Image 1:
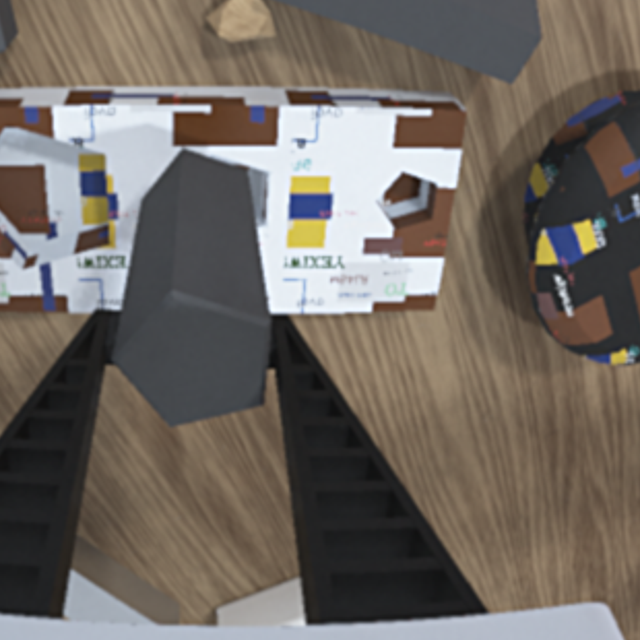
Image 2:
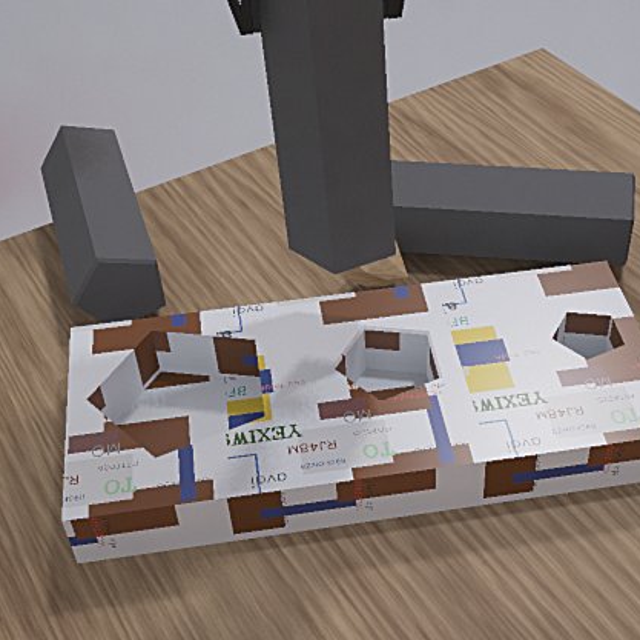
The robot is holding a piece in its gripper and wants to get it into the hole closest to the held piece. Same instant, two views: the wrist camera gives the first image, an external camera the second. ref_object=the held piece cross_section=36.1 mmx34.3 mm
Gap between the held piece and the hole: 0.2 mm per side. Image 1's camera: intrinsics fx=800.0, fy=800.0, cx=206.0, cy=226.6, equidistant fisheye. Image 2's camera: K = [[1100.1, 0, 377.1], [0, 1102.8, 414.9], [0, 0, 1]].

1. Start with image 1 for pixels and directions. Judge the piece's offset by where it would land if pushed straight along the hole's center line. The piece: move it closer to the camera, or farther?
Farther
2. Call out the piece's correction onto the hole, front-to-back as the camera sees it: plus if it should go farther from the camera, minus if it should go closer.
+19 mm
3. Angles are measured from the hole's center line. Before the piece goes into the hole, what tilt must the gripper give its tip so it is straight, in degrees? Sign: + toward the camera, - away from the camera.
+4.6°
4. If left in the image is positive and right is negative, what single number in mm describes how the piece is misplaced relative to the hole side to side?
+9 mm
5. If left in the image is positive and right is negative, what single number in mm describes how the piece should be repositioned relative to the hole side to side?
-9 mm
